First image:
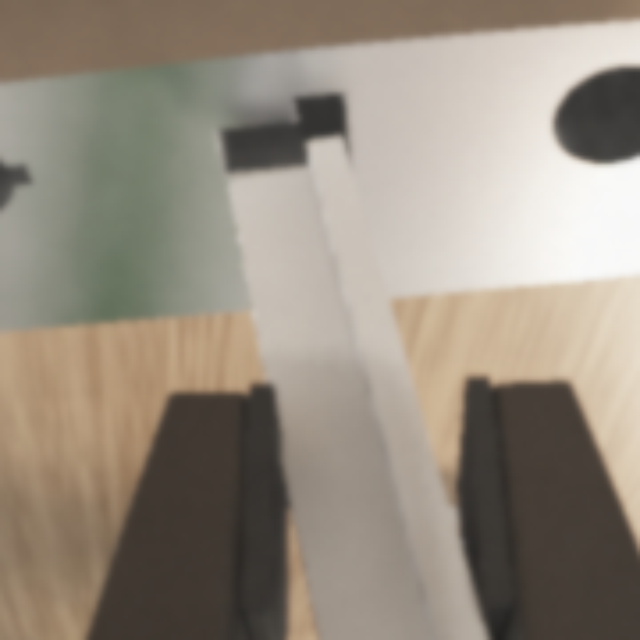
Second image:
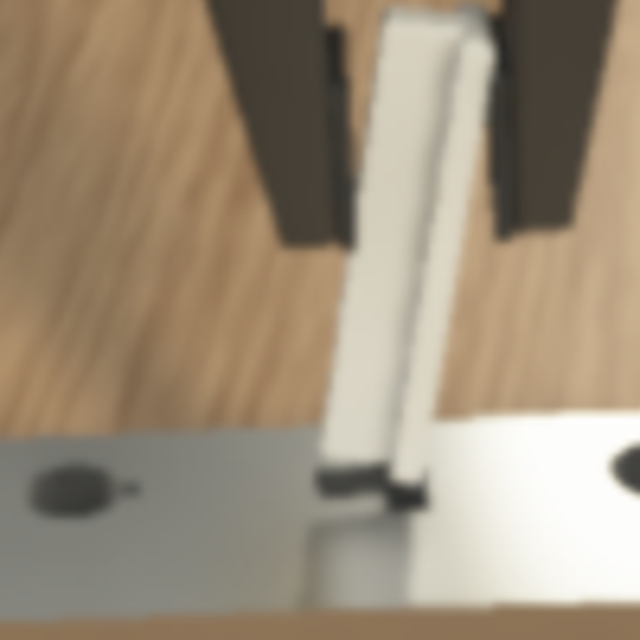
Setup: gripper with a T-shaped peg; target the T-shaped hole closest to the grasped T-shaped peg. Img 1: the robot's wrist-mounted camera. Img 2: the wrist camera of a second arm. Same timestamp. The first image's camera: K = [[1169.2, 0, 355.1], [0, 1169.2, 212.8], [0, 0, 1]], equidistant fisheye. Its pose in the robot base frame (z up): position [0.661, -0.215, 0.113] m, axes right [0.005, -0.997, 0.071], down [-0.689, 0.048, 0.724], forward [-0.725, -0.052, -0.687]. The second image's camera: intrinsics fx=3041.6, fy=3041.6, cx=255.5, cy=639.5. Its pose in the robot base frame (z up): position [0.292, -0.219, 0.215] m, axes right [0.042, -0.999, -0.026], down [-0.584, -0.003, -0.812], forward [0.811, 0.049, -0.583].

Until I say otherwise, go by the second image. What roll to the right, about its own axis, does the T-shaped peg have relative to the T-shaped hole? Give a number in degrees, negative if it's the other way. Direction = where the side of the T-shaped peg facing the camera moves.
-2
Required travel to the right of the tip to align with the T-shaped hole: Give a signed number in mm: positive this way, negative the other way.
0
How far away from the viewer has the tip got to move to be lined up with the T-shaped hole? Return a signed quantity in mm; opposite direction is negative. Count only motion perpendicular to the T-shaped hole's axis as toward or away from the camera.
1
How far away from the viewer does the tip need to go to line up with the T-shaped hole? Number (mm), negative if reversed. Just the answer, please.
1
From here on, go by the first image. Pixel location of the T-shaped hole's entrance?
[284, 148]
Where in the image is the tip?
[286, 182]
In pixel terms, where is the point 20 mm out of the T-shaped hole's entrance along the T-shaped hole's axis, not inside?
[291, 305]
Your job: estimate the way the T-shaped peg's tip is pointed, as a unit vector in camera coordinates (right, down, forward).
[-0.20, -0.71, 0.67]
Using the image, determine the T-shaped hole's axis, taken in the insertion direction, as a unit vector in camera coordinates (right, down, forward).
[-0.07, -0.72, 0.69]
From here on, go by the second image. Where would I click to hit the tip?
[370, 454]
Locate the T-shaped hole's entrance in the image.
[370, 480]
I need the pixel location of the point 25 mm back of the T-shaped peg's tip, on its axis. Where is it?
[400, 259]
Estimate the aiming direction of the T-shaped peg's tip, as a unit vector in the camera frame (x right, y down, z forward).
[-0.11, 0.80, 0.59]
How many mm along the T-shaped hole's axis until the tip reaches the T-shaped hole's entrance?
4 mm
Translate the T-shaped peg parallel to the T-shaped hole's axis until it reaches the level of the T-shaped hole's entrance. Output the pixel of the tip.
[370, 484]
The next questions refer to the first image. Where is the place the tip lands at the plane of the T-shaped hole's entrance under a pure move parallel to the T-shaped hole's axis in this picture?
[285, 153]
